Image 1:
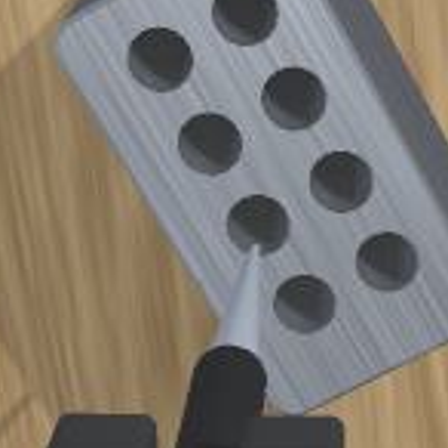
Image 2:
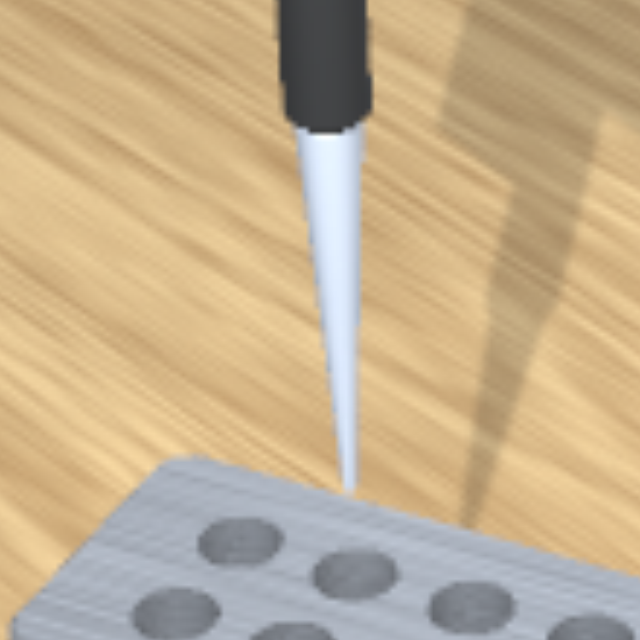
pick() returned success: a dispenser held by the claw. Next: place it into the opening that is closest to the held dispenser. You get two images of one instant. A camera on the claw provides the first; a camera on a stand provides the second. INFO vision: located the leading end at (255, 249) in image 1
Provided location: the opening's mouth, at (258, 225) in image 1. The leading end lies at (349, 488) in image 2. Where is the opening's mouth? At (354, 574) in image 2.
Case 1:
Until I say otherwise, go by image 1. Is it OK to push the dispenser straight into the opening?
Yes. It's lined up and straight, so push it straight in.
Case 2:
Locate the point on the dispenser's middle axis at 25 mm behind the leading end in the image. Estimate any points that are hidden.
(240, 325)
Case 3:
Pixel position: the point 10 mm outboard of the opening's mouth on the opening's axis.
(252, 252)
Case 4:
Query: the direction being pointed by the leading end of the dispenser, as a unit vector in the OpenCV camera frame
[0.00, -0.39, 0.92]
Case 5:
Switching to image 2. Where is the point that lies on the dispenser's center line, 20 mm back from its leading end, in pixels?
(338, 304)
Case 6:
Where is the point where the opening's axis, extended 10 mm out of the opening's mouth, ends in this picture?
(350, 486)
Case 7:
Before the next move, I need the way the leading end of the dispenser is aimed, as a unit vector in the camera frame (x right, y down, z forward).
[-0.01, 0.82, 0.58]
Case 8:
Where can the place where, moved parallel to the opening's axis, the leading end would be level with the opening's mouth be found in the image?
(354, 578)
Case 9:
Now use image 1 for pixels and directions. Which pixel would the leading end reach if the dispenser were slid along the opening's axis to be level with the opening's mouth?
(260, 221)
